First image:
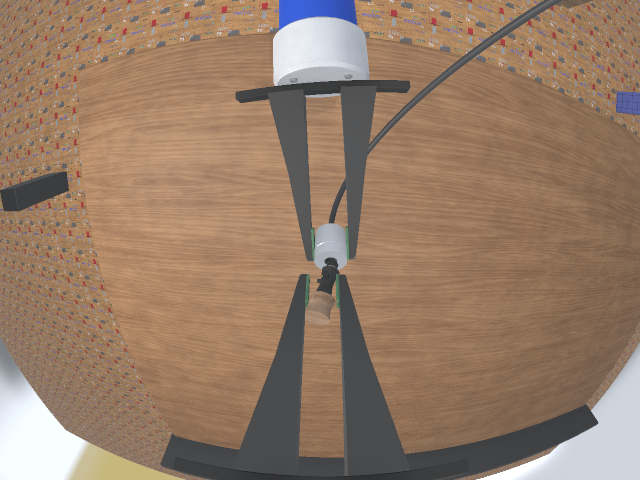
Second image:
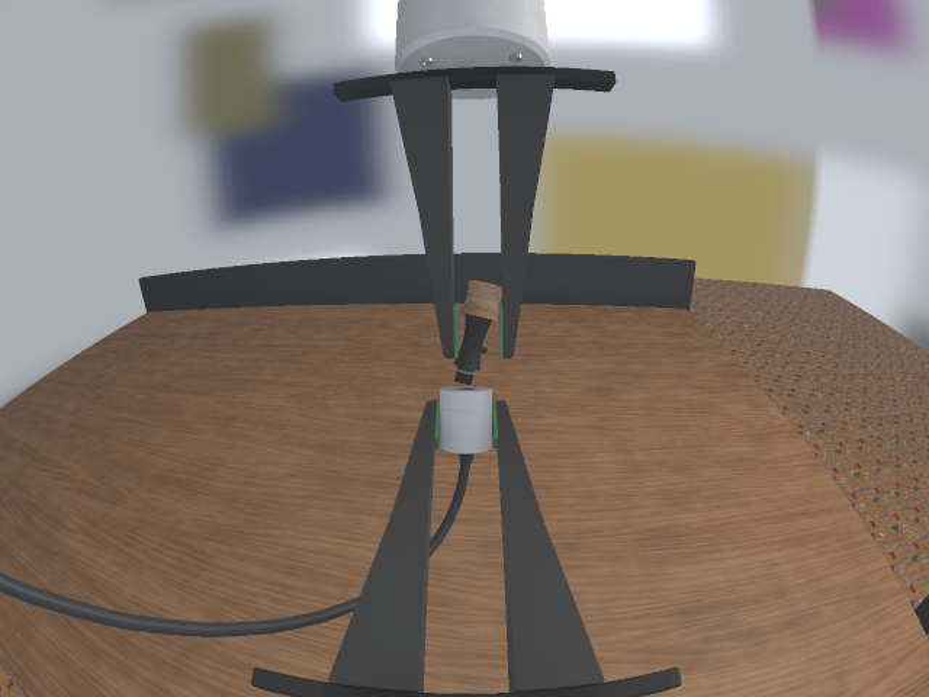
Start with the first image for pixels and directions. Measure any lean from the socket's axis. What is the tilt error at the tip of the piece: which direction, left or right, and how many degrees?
Right, 14°
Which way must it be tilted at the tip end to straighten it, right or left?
left
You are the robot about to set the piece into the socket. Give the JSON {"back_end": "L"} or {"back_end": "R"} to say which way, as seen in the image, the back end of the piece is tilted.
{"back_end": "L"}
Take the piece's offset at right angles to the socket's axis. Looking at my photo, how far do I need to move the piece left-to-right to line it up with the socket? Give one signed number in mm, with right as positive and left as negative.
-1.3 mm
